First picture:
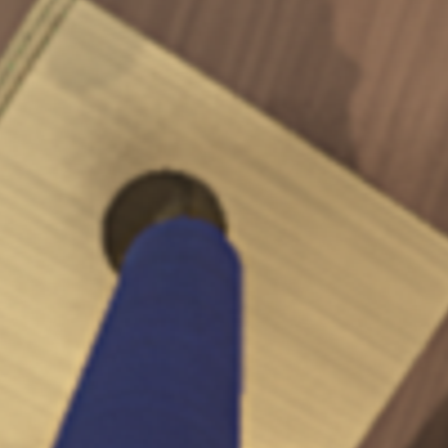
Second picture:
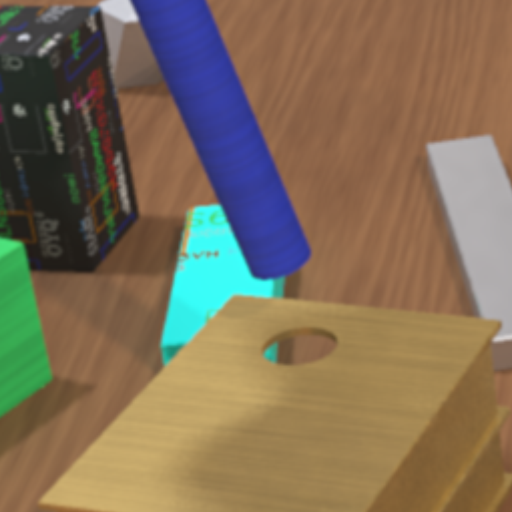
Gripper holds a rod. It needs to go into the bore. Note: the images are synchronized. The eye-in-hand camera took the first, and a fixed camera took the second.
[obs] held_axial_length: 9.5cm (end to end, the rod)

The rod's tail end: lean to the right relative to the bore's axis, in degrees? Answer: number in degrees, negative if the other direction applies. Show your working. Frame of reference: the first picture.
Tip at x=183, y=278
50 mm back along its center line: x=158, y=403
If it were straight, that would be at x=281, y=404
The difference has a component of 120.0 px to the left
At about 10.63 px/mm, that's 120.0 / 10.63 = 11.3 mm
Its tail end leans asin(11.3 / 50) = 13° that way, so its tip points to the right
Answer: -13
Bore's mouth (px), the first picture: x=164, y=232
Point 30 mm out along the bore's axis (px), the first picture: x=205, y=282
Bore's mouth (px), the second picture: x=299, y=346
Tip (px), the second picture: x=280, y=262
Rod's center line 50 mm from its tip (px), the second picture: x=201, y=77
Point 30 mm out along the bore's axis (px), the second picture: x=283, y=235
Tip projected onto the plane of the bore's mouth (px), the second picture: x=293, y=349
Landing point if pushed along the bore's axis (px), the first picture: x=153, y=239
